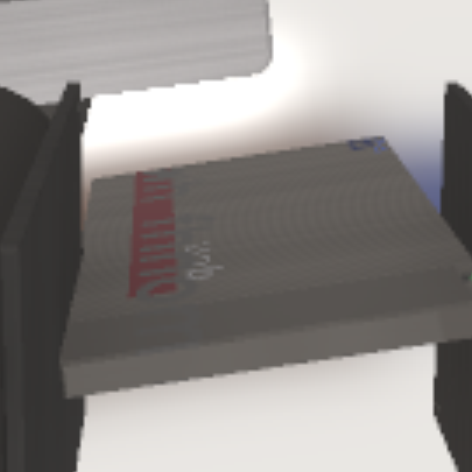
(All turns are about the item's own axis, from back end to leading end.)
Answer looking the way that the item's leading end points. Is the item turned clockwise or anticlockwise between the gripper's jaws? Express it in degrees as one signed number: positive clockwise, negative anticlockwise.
-8

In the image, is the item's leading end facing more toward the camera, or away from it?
away

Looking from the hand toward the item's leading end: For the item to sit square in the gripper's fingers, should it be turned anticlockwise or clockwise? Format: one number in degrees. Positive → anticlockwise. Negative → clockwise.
-8
